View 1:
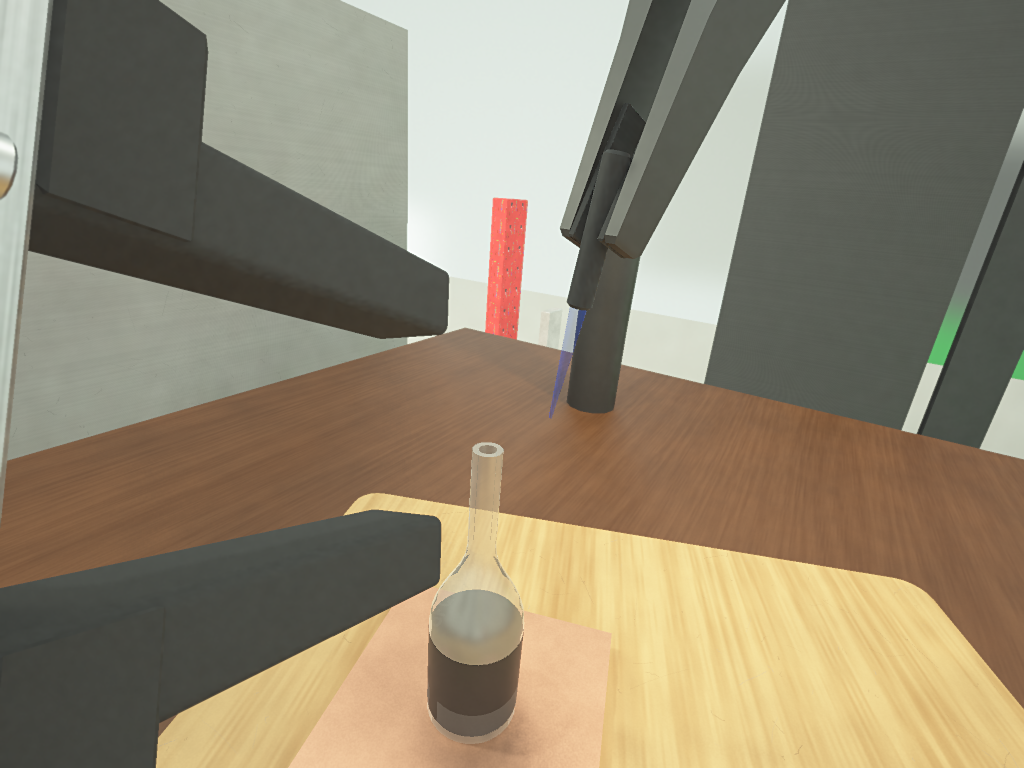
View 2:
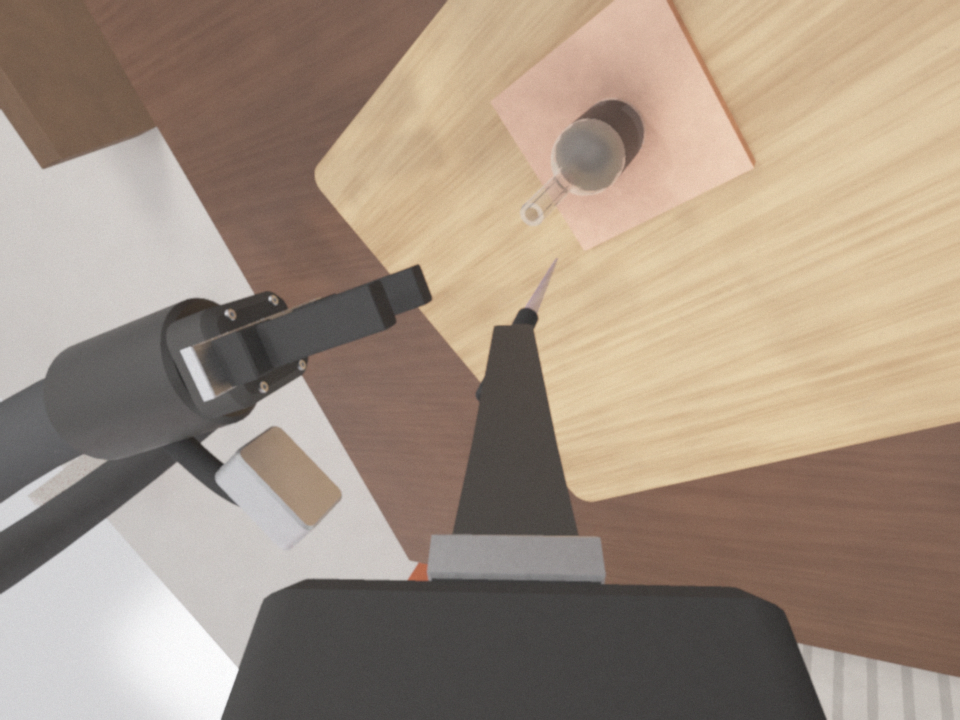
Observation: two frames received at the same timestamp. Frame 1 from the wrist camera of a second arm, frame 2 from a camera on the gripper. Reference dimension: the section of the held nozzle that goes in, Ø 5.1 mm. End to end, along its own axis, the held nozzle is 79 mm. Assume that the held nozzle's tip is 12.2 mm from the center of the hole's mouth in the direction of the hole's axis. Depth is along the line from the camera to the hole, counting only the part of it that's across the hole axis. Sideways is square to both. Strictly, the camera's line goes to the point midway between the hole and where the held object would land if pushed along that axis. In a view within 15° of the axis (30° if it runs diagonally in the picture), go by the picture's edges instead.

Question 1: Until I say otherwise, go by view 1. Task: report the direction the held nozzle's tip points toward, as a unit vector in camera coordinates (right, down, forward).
[-0.20, 0.91, 0.35]
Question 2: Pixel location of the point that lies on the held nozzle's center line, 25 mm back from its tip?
[569, 344]
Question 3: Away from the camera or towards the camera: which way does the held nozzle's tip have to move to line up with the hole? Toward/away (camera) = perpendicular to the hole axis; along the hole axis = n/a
Towards
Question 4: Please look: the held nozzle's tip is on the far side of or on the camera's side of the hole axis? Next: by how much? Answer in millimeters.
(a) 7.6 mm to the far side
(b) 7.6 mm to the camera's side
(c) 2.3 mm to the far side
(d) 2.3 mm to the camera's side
c
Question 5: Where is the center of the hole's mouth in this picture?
[487, 449]
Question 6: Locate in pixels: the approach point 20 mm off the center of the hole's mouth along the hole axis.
[491, 392]
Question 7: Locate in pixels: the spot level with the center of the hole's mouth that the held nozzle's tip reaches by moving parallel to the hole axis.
[546, 451]
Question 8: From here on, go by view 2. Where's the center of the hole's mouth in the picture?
[531, 214]
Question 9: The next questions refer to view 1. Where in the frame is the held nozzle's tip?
[550, 417]
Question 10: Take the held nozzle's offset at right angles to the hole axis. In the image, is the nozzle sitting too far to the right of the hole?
Yes
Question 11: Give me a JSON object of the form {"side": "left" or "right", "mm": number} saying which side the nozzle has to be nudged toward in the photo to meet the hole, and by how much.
{"side": "left", "mm": 19.1}
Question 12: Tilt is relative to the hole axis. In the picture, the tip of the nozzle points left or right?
left
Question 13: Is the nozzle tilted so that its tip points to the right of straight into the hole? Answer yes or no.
no
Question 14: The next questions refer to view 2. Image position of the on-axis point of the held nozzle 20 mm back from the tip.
[542, 288]
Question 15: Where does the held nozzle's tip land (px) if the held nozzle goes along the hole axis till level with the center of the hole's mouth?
[567, 245]
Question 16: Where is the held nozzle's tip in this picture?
[556, 258]
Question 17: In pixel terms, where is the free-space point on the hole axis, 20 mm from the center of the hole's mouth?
[511, 234]
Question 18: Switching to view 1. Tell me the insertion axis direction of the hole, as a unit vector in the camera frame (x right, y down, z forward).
[-0.07, 0.93, 0.35]
